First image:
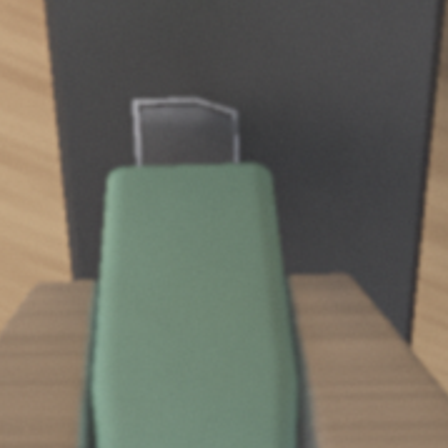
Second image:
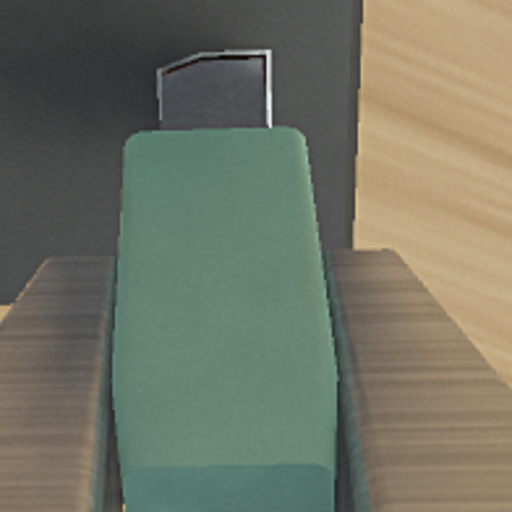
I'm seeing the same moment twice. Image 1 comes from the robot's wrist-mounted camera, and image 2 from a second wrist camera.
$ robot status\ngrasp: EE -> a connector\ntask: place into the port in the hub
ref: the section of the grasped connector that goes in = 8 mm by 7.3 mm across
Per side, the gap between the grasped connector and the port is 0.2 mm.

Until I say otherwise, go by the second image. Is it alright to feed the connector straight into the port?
Yes. It's lined up and straight, so slide it straight in.
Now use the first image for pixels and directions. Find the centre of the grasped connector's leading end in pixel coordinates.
[188, 145]
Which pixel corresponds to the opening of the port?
[186, 144]
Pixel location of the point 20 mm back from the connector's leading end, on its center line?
[192, 310]
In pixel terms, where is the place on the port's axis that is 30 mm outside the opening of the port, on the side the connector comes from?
[195, 419]
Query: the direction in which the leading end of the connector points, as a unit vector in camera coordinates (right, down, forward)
[0.04, -0.53, 0.84]
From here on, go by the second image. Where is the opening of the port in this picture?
[214, 102]
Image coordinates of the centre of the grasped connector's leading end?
[212, 104]
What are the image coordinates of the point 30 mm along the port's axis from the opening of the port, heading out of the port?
[225, 412]
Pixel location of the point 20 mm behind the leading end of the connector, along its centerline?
[220, 290]
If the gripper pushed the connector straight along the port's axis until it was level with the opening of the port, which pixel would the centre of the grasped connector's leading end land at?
[212, 103]
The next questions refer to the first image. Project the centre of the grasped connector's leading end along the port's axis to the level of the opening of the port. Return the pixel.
[188, 144]
